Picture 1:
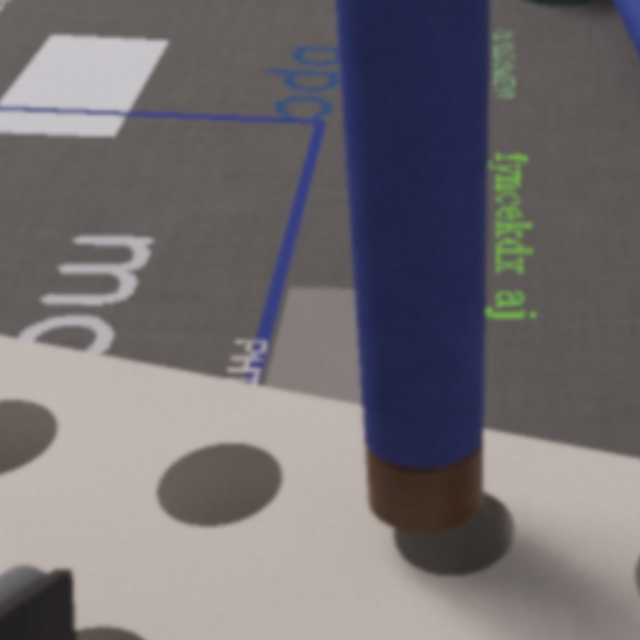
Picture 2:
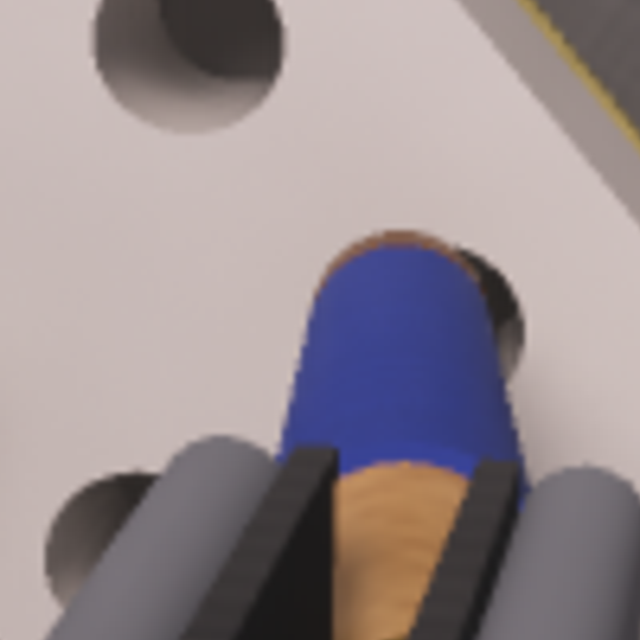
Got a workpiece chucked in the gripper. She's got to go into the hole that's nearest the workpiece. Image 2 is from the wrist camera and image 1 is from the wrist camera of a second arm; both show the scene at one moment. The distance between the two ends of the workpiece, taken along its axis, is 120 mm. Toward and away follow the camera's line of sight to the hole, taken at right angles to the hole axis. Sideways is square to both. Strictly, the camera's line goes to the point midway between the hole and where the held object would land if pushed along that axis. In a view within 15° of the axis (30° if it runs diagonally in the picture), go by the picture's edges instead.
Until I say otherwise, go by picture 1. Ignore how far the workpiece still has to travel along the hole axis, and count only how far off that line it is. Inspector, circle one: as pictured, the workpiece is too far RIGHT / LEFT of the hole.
Left
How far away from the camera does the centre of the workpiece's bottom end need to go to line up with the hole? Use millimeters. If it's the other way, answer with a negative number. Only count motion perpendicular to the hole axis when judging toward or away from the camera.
-1
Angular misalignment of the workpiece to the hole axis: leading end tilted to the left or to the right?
Left
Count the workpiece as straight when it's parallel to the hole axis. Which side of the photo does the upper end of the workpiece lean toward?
The right.
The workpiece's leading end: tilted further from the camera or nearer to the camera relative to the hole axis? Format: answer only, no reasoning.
Nearer
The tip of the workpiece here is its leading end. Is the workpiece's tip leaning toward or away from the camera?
It's leaning toward the camera.
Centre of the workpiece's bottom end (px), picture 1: (426, 502)
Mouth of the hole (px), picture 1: (454, 529)
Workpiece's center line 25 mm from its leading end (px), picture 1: (422, 348)
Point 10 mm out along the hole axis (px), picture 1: (452, 480)
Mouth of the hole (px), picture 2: (432, 333)
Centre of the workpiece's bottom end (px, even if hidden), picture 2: (399, 314)
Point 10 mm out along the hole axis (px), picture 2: (422, 362)
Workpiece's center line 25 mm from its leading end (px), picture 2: (399, 360)
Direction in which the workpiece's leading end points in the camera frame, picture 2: [-0.19, -0.05, 0.98]
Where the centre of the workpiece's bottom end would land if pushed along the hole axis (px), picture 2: (404, 301)
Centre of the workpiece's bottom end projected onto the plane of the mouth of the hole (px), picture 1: (427, 524)
